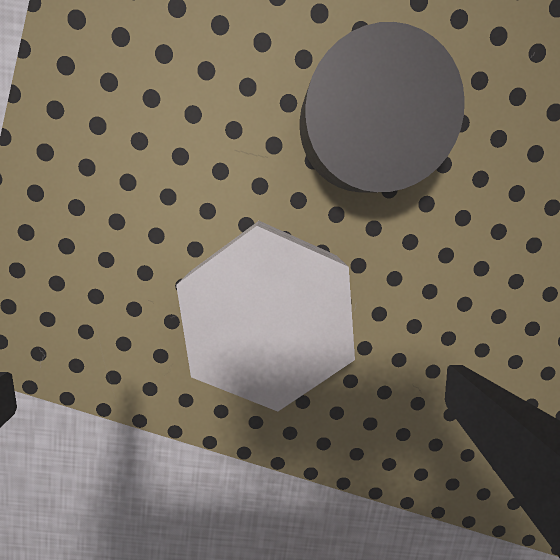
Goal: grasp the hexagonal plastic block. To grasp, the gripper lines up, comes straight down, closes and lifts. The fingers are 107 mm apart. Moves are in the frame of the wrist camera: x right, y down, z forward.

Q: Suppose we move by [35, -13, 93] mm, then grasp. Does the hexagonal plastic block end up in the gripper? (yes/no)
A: no

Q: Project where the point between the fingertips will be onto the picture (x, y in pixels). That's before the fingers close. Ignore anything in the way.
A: [327, 308]

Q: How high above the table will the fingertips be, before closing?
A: -14 mm

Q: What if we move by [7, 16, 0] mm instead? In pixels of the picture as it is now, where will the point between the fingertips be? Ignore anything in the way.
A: [260, 450]

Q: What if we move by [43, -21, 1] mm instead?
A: [404, 301]
